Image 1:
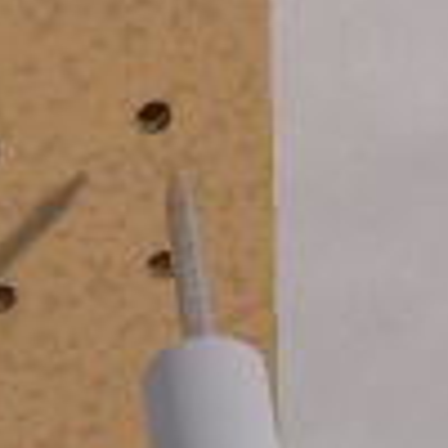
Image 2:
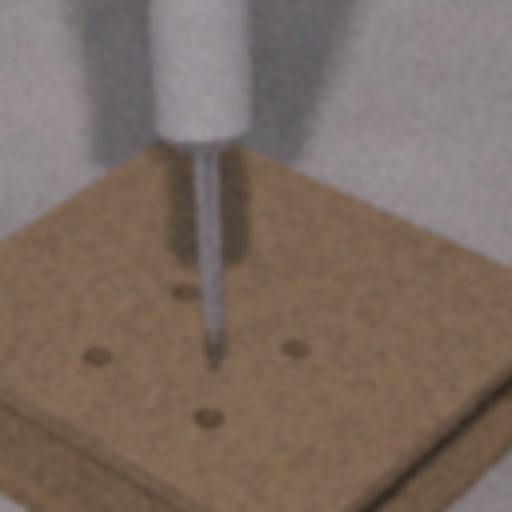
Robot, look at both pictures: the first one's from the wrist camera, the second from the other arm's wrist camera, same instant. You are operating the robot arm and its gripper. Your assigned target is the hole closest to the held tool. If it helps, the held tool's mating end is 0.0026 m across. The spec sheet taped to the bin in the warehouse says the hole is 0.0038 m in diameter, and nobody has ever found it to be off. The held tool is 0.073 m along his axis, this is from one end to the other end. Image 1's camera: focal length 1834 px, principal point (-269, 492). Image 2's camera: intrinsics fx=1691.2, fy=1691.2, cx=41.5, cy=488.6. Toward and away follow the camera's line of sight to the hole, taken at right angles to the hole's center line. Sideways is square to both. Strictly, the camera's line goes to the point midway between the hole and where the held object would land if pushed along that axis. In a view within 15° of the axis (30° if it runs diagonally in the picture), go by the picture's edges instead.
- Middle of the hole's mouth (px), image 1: (154, 118)
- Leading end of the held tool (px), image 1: (173, 172)
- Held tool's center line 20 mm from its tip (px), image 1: (195, 327)
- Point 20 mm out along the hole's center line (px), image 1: (205, 216)
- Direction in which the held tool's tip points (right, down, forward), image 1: [0.05, -0.80, 0.60]
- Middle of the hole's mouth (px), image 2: (208, 418)
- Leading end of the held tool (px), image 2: (214, 345)
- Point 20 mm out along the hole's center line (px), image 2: (217, 283)
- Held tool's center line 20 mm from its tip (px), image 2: (206, 178)
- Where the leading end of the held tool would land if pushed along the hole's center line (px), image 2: (209, 414)
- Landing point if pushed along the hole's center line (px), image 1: (147, 122)
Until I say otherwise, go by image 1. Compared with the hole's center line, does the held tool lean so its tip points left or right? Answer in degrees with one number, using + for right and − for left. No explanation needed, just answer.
13
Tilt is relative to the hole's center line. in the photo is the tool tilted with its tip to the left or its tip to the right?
right
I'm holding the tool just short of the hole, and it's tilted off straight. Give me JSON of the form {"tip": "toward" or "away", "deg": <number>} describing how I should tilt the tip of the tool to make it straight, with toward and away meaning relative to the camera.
{"tip": "away", "deg": 10}
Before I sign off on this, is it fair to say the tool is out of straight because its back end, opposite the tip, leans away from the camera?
Yes
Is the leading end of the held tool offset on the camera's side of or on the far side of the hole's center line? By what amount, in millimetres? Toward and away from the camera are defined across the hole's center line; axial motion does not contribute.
0.1 mm to the far side
